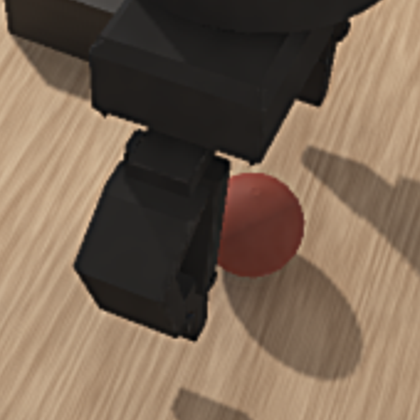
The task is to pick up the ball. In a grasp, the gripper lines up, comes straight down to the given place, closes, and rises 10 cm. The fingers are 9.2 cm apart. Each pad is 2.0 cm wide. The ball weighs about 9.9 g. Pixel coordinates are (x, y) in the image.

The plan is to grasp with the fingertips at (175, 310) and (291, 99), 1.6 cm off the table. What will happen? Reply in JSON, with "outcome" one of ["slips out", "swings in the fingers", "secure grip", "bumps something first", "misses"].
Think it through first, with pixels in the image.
Way in: clear.
The fingers overlap it by 1.6 cm from their tips.
Width at the pads: 3.0 cm
Once gripped, the pads press on it head-on.
Weight: about 9.9 g
Center of mass: (251, 225), 0.7 cm horizontally from the middle of where it's gripped
The pads can hold that.
Answer: {"outcome": "secure grip"}
